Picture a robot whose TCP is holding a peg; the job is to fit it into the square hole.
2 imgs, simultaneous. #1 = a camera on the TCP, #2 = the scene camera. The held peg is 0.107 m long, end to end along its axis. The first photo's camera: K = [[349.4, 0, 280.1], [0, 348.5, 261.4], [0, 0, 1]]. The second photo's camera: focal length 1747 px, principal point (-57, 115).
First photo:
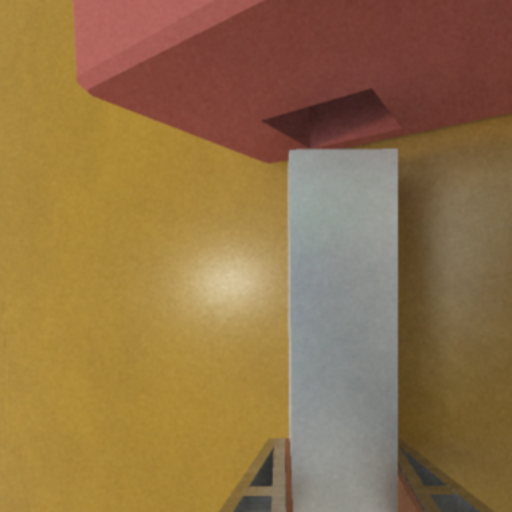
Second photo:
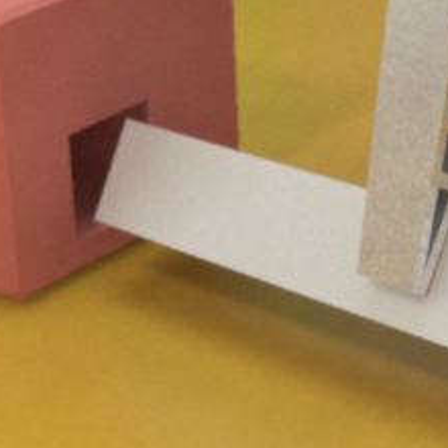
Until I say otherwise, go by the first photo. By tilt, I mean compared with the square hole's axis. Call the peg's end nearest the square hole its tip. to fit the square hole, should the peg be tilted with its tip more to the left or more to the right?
left
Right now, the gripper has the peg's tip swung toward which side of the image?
Right
